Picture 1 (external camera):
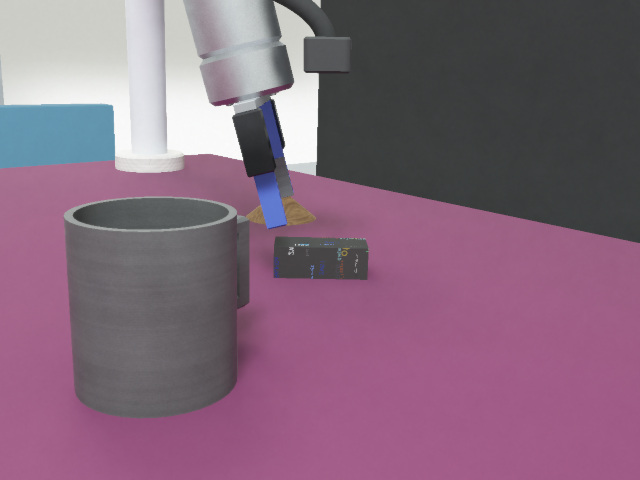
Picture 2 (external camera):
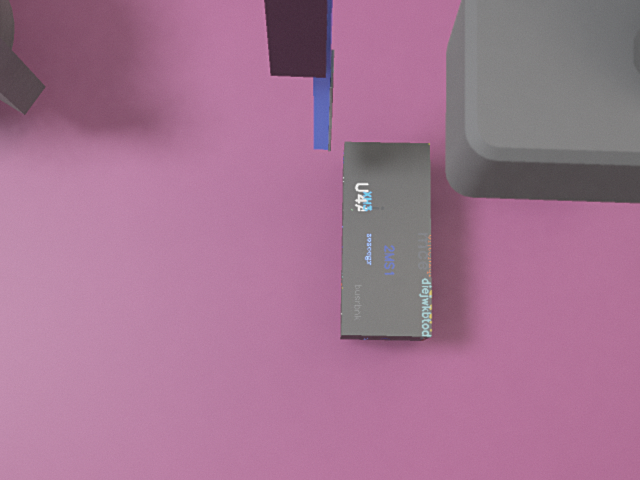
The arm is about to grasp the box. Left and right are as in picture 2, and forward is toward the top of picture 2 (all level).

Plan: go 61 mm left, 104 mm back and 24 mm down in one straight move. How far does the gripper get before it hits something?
All the way
